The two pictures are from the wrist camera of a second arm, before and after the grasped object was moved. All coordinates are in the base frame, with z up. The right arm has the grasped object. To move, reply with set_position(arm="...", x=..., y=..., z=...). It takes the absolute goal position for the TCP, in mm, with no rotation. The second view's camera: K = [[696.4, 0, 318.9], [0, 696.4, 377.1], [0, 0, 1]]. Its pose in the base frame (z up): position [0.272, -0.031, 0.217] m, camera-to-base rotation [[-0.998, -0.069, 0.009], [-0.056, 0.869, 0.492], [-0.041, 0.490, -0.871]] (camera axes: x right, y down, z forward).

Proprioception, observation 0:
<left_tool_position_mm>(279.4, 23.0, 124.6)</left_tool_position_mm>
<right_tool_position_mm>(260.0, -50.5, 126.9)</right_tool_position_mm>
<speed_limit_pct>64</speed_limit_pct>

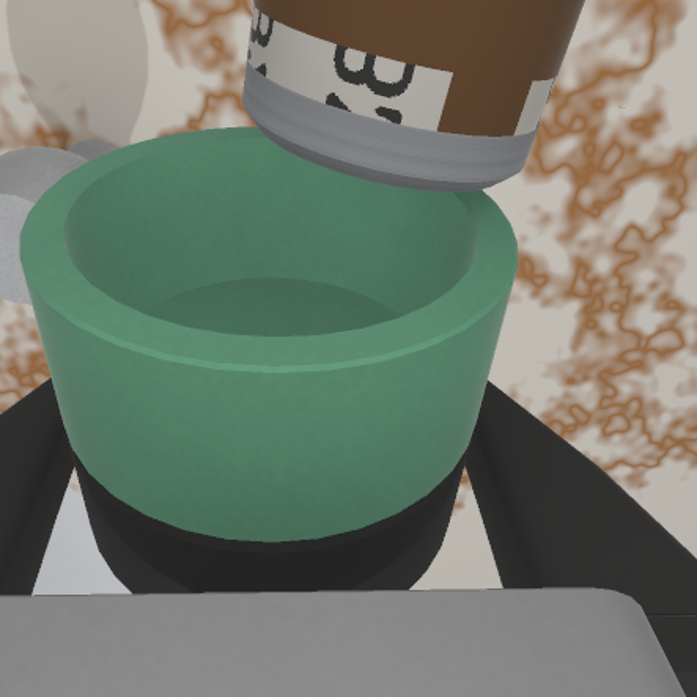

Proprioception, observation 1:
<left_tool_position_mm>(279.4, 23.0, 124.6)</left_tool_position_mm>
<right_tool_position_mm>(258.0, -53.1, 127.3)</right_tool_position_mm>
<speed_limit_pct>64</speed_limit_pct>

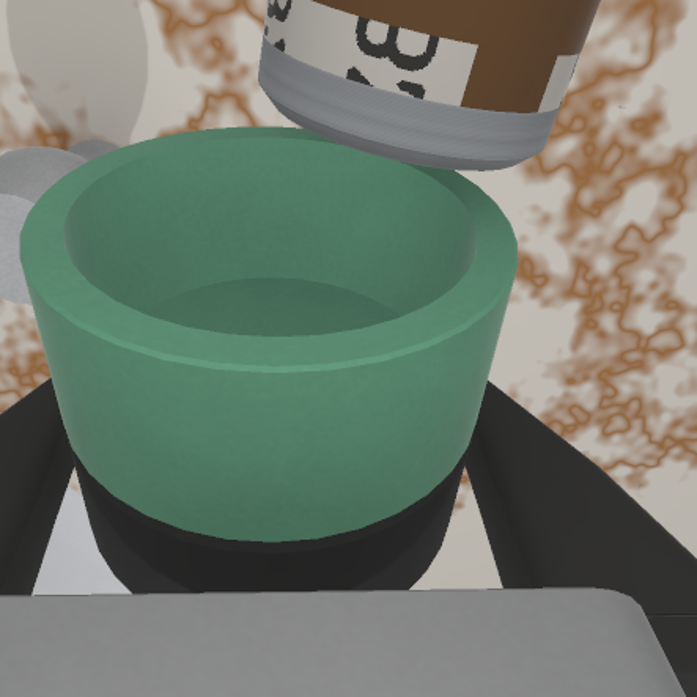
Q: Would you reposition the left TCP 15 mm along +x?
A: set_position(arm="left", x=294.4, y=23.0, z=124.6)
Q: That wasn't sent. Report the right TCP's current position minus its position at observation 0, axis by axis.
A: (-2.0, -2.6, 0.4)
